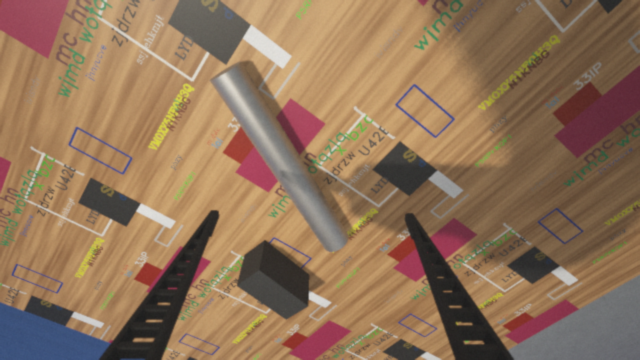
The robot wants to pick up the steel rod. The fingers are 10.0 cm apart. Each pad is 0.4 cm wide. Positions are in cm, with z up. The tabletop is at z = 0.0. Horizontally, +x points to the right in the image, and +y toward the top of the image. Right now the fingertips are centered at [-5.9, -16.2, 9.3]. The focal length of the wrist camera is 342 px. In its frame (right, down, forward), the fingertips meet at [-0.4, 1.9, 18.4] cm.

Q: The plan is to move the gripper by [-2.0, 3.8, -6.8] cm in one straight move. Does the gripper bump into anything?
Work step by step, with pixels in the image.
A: Path of the gripper's tip: [312, 214] to [282, 104]
Height above the table: 9.3 cm to 2.5 cm
Nothing is in the way.
Answer: No.
